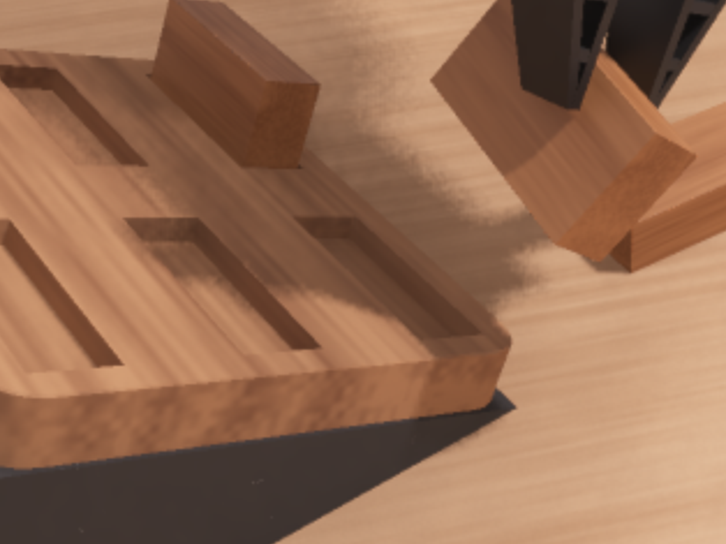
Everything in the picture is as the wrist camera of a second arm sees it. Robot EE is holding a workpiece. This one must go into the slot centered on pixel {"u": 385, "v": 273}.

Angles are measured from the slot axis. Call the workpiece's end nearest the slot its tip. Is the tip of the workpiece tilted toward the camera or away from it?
toward
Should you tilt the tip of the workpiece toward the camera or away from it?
away
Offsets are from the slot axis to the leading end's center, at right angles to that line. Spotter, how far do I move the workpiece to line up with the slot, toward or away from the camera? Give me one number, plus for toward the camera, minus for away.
-18.4 mm
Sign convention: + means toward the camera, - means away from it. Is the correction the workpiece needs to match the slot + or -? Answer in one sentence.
The correction is -.
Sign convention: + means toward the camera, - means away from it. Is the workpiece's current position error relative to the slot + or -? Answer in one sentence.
The error is +.
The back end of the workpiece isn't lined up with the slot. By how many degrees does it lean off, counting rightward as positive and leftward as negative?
+20.9°
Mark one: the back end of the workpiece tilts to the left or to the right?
right
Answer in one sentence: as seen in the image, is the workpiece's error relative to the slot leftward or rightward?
Its error is rightward.
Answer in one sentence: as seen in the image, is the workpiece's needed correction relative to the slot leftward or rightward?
Its needed correction is leftward.
